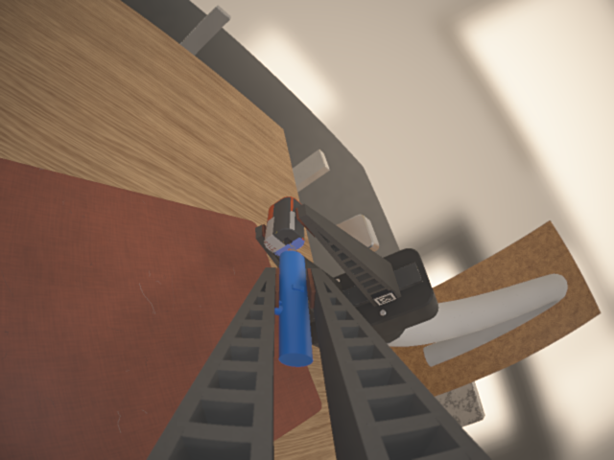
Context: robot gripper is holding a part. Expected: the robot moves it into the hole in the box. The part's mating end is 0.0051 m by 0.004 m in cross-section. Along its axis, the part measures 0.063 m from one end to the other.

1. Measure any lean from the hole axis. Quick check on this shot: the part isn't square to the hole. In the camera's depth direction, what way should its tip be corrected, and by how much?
Toward the camera, 8°
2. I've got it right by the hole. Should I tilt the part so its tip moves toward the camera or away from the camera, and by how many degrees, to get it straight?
Tip toward the camera, 8°
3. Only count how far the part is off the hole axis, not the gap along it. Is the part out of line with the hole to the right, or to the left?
right
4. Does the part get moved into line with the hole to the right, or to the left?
left
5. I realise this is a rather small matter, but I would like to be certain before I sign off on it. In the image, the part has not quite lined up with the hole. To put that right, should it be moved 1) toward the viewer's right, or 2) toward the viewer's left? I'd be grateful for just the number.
2
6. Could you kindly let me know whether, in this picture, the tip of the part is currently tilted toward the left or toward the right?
The tip is tilted toward the left.
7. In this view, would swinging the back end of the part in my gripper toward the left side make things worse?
No
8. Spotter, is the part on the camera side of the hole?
Yes
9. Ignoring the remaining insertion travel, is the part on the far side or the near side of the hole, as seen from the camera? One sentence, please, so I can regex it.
It is on the near side.
